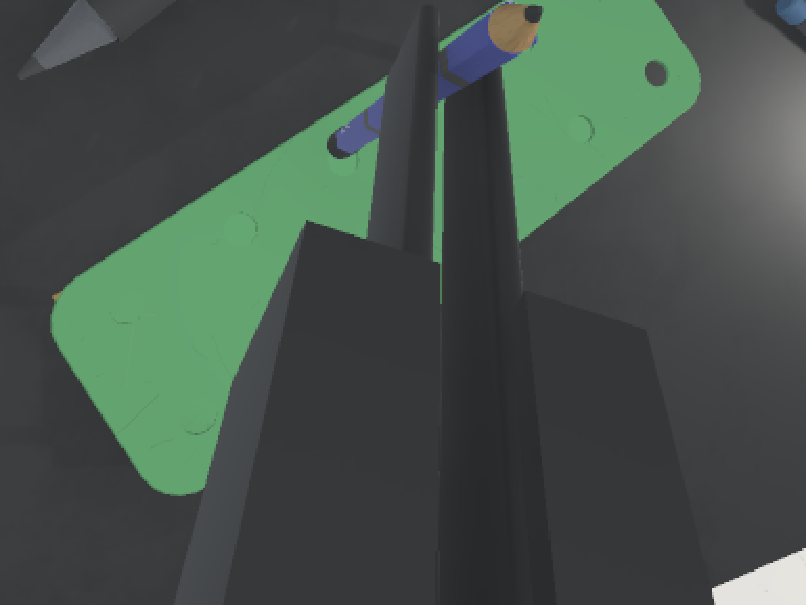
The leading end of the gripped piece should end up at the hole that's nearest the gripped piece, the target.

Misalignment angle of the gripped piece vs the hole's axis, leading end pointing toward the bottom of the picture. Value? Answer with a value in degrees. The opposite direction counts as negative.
0
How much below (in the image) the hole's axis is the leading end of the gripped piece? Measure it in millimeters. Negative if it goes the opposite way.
-2.8
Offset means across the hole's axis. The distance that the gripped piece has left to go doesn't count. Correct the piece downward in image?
Yes
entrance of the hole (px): (343, 160)
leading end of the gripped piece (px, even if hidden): (340, 145)
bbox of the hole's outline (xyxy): [327, 144, 358, 175]
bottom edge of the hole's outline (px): (342, 175)
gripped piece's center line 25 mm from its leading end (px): (358, 133)
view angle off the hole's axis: 11°
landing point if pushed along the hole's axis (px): (334, 149)
